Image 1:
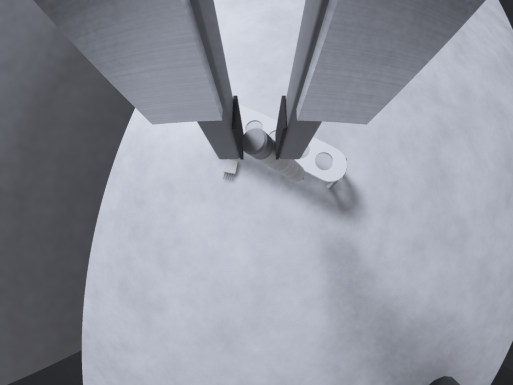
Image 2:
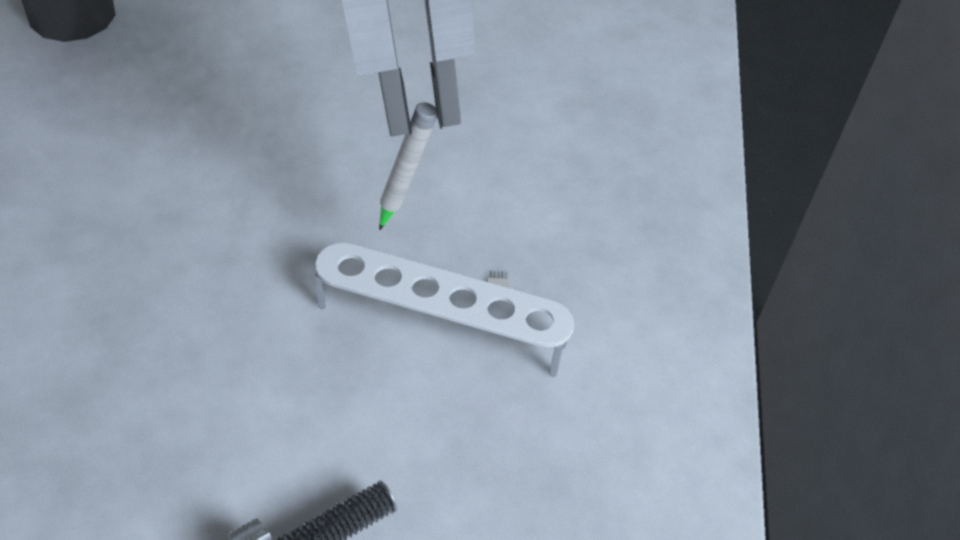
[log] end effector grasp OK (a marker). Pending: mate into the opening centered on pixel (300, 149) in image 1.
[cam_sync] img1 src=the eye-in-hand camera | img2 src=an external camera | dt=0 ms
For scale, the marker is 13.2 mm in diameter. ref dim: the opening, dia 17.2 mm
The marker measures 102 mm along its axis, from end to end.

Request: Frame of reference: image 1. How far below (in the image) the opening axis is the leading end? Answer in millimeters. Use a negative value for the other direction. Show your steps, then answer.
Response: Leading end at (303, 178), opening at (300, 149)
Gap along the axis ≈ 10.1 mm
Pushed straight in, it lands at (302, 180)
Its miss has a component of 31.5 px toward the bottom of the picture
Scale that way ≈ 1.07 px/mm
Offset = 31.5 / 1.07 = 29.4 mm
Final answer: 29.4
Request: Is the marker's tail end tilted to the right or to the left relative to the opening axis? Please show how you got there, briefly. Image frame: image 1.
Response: Leading end at (303, 178)
50 mm back along its center line: (286, 165)
If it were straight, that would be at (307, 164)
The difference has a component of 21.1 px to the left
At about 1.53 px/mm, that's 21.1 / 1.53 = 13.8 mm
Its tail end leans asin(13.8 / 50) = 16° that way, so its leading end points to the right
Final answer: left
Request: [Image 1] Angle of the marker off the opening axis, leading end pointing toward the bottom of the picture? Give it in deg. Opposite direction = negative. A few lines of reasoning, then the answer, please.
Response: Leading end at (303, 178)
50 mm back along its center line: (286, 165)
If it were straight, that would be at (307, 164)
The difference has a component of 0.4 px toward the bottom of the picture
At about 1.49 px/mm, that's 0.4 / 1.49 = 0.3 mm
Its tail end leans asin(0.3 / 50) = 0° that way
Final answer: 0
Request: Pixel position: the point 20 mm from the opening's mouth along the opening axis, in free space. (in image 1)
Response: (301, 142)
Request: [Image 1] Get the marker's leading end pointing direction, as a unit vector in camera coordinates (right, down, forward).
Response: [0.39, 0.12, 0.91]
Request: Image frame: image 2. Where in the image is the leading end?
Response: (379, 229)
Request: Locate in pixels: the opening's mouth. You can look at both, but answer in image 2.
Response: (388, 275)
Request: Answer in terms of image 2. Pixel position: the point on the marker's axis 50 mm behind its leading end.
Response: (401, 174)
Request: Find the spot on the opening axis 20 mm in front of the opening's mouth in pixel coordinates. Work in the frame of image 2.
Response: (387, 255)
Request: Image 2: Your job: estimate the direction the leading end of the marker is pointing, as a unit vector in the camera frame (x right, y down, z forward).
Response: [-0.32, 0.63, 0.71]
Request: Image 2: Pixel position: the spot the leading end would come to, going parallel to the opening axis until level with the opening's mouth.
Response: (380, 239)
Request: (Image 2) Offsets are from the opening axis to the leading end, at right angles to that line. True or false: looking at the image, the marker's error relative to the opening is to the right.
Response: False
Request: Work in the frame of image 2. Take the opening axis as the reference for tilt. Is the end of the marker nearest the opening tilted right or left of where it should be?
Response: left
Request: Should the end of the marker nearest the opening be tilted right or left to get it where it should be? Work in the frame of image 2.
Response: right
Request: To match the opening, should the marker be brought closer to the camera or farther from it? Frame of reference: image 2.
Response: Closer
